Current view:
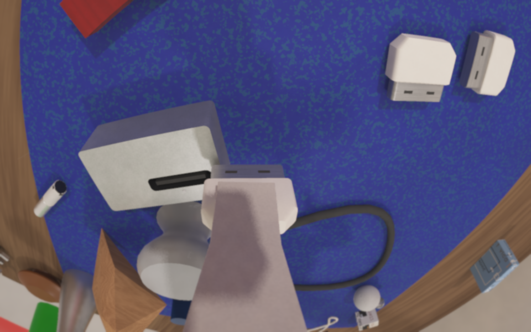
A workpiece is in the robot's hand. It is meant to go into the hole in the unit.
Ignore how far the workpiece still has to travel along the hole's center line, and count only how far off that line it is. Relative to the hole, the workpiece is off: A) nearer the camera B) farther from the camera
A
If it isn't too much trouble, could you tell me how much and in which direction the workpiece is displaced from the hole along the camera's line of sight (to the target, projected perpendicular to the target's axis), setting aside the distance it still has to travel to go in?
13.3 mm toward the camera
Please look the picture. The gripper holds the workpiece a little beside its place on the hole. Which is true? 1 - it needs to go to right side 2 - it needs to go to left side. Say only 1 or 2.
2
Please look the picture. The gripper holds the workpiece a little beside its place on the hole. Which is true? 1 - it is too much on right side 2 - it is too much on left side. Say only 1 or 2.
1
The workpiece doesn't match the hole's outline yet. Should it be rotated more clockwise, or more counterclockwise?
It should be rotated more counterclockwise.
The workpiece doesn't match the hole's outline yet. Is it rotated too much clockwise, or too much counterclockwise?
It's rotated too much clockwise.
